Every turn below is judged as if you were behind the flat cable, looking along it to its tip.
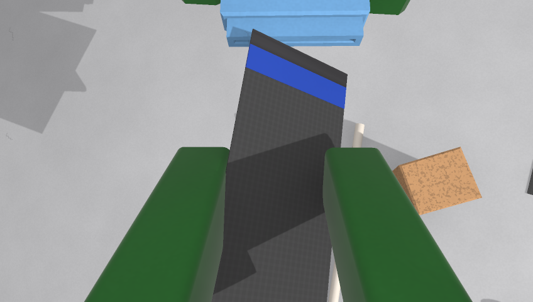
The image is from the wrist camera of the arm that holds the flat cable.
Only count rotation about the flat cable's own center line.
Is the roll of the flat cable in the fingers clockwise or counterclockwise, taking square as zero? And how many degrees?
31° clockwise
